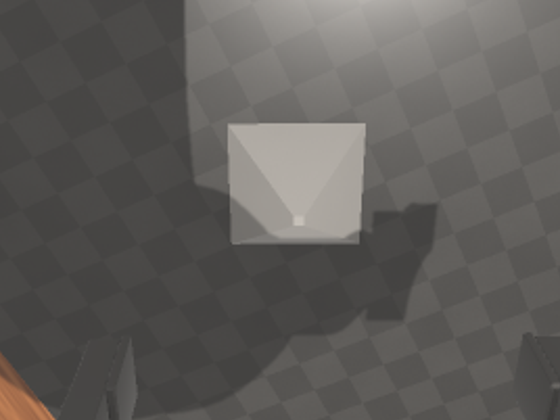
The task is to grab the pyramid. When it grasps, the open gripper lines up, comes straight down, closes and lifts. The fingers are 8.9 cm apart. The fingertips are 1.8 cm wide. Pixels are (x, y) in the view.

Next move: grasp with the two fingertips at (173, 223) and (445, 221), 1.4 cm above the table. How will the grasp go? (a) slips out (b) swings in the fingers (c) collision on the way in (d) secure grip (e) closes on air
a
